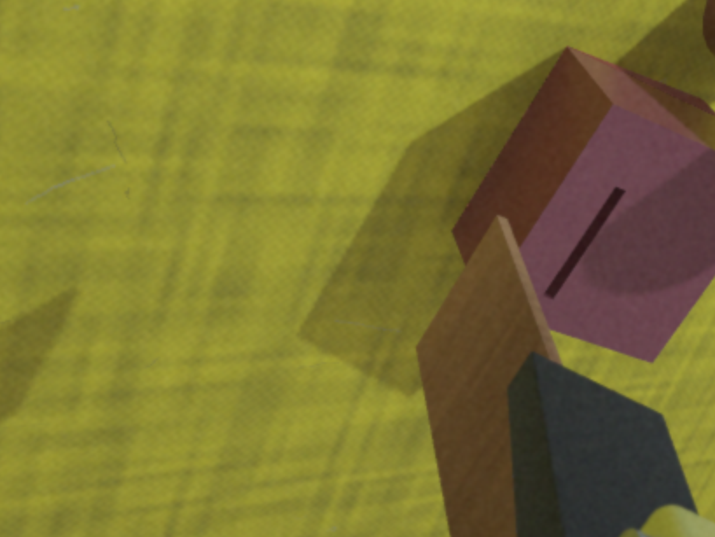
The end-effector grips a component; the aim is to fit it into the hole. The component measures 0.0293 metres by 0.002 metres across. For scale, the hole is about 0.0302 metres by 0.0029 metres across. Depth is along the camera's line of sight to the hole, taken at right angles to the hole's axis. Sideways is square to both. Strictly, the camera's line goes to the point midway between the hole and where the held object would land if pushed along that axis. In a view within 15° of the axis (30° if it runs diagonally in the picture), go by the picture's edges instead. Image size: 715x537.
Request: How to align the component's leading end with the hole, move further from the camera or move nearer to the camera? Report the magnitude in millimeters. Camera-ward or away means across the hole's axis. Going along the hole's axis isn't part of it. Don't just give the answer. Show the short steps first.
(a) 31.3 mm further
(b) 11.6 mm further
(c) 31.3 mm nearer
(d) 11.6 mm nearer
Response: Leading end at (460, 283), hole at (583, 244)
Gap along the axis ≈ 31.2 mm
Pushed straight in, it lands at (424, 188)
Its miss has a component of 120.7 px nearer to the camera
Scale that way ≈ 3.86 px/mm
Offset = 120.7 / 3.86 = 31.3 mm
Answer: a

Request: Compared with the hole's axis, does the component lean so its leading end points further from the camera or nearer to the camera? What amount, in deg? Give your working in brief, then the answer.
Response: Leading end at (460, 283)
30 mm back along its center line: (492, 403)
If it were straight, that would be at (507, 409)
The difference has a component of 10.9 px nearer to the camera
At about 4.96 px/mm, that's 10.9 / 4.96 = 2.2 mm
Its back end leans asin(2.2 / 30) = 4° that way, so its leading end points further from the camera
Answer: 4° further

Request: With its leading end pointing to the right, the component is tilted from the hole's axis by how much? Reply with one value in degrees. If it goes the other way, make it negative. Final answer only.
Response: 3

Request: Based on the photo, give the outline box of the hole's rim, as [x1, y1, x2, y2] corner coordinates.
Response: [542, 186, 626, 299]

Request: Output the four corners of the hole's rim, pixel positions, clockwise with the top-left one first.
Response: (615, 186), (626, 190), (553, 299), (542, 296)

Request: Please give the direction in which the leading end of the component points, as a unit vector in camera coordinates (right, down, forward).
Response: [-0.16, -0.38, 0.91]

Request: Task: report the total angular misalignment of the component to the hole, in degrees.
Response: 5
